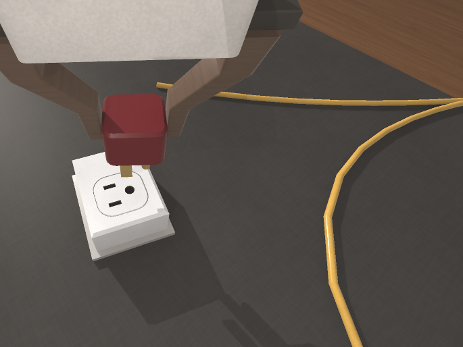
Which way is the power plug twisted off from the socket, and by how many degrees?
Clockwise, 17°
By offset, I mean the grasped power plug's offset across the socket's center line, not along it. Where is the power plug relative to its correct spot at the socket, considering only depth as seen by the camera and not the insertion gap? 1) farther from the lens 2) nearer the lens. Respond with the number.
1
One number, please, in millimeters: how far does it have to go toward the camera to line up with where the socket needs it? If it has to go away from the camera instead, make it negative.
+7 mm
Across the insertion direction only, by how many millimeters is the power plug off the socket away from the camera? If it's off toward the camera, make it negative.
+7 mm
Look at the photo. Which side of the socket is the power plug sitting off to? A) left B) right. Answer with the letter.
B
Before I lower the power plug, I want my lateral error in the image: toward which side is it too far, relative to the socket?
The right.
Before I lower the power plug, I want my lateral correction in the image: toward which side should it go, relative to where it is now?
The left.
